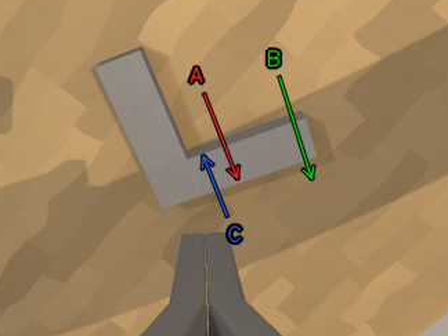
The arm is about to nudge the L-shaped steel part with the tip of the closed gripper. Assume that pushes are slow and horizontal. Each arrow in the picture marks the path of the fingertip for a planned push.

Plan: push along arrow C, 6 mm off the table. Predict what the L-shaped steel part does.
It slides along with almost no turn.
